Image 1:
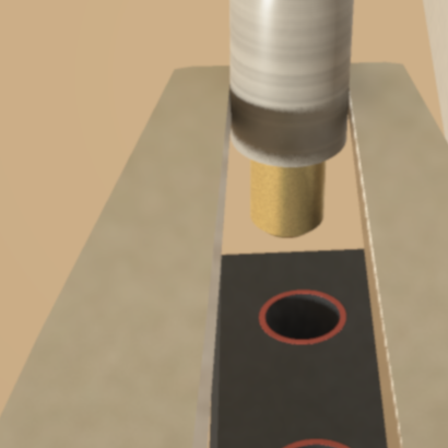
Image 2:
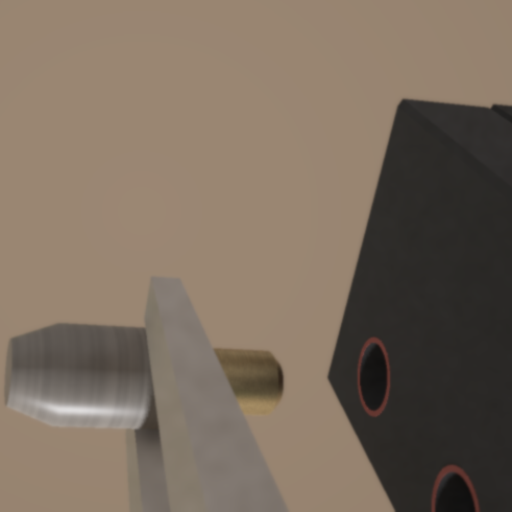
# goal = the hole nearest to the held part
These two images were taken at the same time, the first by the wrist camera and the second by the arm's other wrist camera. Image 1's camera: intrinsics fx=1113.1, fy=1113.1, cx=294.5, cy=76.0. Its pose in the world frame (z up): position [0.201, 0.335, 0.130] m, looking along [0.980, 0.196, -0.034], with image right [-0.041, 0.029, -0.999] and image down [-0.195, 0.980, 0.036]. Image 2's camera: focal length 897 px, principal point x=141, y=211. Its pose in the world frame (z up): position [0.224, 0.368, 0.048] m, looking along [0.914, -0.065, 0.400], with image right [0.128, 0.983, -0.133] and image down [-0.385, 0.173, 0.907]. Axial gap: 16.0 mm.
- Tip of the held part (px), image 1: x=286, y=222
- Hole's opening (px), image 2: x=373, y=376
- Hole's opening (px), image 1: x=302, y=316

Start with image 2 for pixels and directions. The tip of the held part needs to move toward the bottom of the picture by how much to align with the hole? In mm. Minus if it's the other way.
-2

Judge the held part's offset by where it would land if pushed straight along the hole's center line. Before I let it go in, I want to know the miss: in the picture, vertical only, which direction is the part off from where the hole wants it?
Down
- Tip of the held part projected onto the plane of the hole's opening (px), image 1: x=289, y=318
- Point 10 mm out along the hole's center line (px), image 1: x=301, y=257

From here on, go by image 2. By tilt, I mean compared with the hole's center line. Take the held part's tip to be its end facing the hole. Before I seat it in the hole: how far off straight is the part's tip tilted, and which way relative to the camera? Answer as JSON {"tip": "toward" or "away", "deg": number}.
{"tip": "away", "deg": 4}

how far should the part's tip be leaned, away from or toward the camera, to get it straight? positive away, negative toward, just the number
-4°

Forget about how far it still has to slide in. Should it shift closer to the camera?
Yes

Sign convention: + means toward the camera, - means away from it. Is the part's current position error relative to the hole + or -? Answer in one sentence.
The error is -.
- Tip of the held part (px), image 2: x=275, y=383
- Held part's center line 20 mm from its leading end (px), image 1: x=289, y=95
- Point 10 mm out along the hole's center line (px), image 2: x=313, y=373
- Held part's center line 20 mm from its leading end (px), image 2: x=152, y=377
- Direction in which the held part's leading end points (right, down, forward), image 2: [0.97, 0.08, 0.23]
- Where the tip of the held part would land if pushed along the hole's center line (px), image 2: x=371, y=387

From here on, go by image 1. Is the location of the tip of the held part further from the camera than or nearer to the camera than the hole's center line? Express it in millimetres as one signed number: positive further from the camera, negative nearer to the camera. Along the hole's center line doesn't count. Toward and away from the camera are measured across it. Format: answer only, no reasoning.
0
